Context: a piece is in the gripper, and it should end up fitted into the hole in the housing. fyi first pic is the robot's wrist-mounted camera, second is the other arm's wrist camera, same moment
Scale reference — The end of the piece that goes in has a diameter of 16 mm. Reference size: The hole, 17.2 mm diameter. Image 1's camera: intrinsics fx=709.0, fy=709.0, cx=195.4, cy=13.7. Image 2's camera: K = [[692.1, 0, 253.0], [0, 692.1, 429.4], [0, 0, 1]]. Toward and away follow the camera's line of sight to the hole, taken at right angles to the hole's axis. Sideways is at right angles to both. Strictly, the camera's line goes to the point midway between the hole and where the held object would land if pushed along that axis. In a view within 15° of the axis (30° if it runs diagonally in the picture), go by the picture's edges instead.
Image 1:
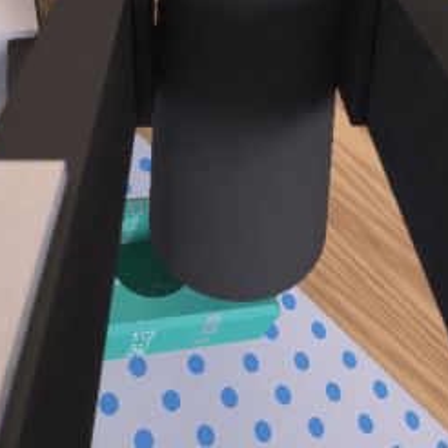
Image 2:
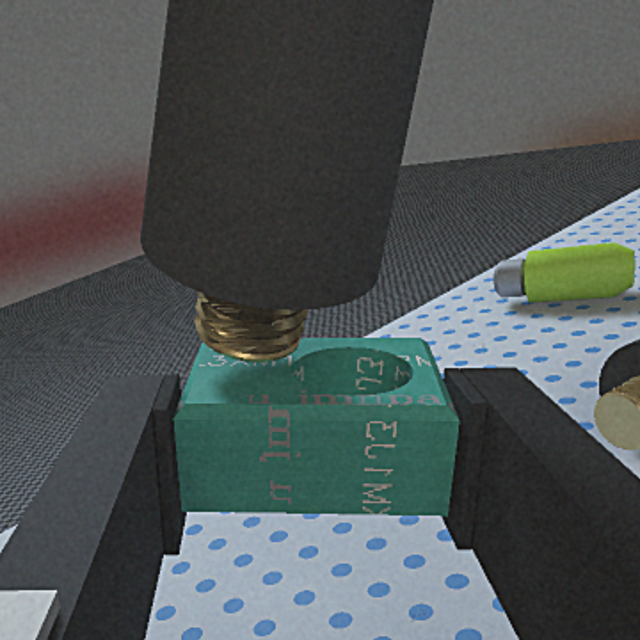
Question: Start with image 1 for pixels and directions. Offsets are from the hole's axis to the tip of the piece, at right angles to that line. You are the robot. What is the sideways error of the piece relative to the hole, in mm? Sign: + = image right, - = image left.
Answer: +15 mm

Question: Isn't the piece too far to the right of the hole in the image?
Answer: Yes

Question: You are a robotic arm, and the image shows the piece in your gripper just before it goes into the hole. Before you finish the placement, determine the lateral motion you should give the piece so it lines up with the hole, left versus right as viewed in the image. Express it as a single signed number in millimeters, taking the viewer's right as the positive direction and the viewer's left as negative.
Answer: -15 mm

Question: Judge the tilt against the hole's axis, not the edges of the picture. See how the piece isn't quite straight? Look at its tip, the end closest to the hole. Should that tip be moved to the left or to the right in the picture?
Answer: Left

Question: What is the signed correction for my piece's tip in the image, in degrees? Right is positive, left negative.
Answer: -14°

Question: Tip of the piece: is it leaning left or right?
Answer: Right.

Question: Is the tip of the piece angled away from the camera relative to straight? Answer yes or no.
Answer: no

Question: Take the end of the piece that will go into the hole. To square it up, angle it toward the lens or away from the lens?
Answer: Away from the lens

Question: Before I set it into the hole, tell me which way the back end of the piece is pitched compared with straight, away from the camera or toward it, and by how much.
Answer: Away from the camera by 2°
